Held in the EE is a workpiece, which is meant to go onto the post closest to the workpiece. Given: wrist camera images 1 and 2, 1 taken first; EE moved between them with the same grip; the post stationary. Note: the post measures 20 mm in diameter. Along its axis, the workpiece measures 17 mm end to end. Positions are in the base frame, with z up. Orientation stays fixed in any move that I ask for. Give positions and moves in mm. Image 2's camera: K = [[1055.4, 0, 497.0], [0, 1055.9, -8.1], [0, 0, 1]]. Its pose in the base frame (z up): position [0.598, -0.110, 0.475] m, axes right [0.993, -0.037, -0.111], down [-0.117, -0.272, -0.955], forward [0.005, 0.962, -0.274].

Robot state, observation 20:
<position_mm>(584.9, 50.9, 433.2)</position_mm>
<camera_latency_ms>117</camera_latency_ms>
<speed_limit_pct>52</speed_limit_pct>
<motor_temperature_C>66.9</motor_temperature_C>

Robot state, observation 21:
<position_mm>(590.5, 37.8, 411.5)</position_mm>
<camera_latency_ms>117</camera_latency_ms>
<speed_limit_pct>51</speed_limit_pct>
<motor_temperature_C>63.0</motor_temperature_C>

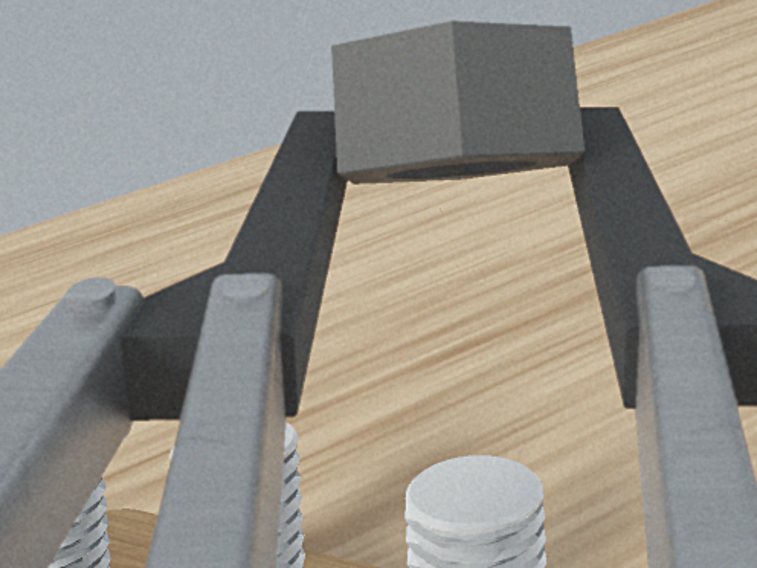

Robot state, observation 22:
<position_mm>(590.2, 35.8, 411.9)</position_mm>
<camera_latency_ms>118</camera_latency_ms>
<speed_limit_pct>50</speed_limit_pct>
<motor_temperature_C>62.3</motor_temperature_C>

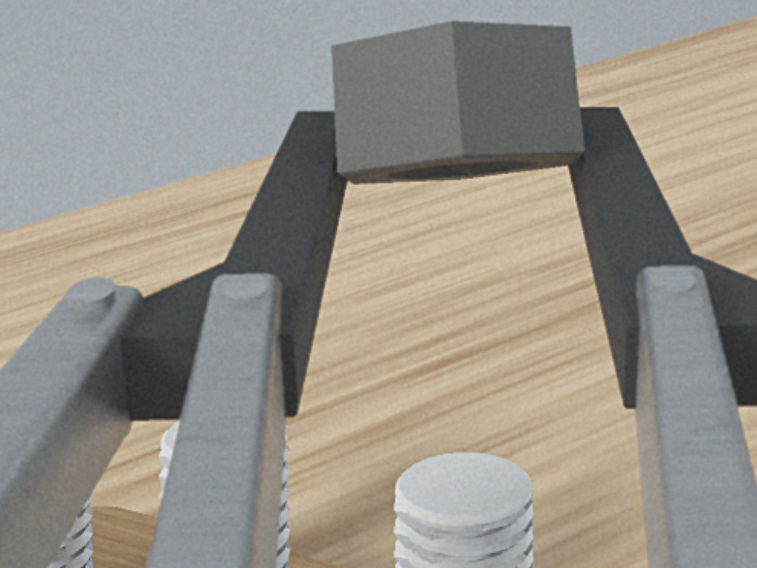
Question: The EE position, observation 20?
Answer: (584.9, 50.9, 433.2)
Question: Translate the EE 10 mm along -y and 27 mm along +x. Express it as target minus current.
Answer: (27.0, -10.0, 0.0)
